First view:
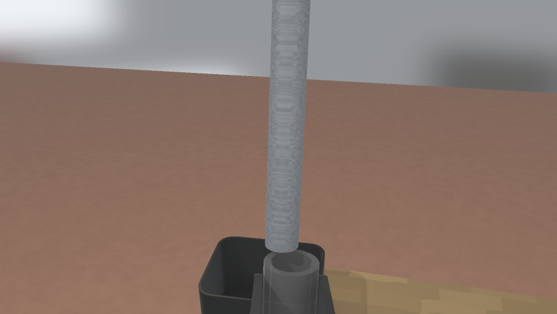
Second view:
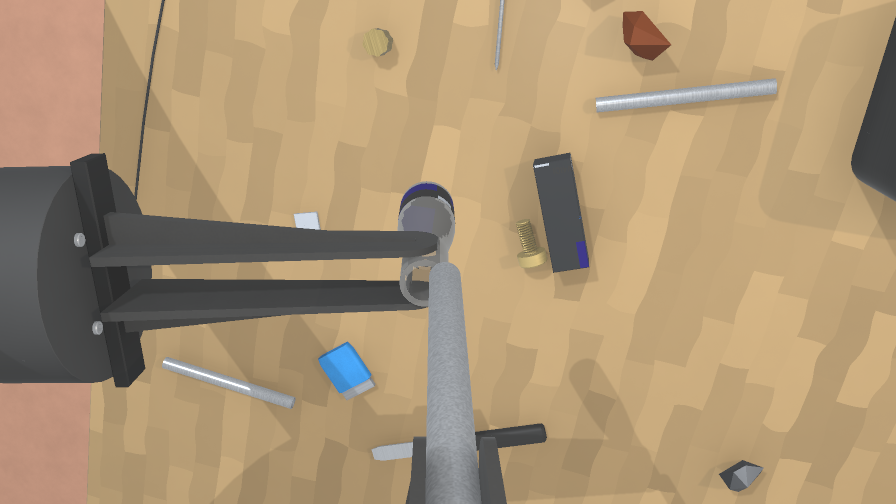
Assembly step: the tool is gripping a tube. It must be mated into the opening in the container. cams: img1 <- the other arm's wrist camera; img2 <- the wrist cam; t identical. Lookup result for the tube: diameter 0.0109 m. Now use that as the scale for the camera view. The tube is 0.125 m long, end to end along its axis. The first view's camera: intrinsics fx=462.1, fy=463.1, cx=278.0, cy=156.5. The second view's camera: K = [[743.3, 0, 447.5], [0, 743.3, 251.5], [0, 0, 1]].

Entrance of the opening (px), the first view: (291, 261)
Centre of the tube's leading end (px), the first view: (281, 244)
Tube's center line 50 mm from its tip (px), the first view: (287, 91)
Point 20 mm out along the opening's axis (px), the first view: (294, 201)
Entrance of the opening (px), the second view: (424, 283)
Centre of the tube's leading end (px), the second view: (444, 276)
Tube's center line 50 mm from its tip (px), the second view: (447, 342)
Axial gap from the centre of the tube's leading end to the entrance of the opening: 2 mm
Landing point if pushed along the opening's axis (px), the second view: (444, 274)
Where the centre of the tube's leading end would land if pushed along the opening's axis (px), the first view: (281, 250)

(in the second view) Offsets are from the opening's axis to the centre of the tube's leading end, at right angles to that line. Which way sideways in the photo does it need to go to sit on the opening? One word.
left

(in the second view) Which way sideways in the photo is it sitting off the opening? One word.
right

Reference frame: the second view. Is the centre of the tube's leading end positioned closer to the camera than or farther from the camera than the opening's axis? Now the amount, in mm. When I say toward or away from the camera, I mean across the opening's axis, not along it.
Closer, 3 mm

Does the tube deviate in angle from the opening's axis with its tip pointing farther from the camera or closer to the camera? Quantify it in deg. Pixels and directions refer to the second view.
0°

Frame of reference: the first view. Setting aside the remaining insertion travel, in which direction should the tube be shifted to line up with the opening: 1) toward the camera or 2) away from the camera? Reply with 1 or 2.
1
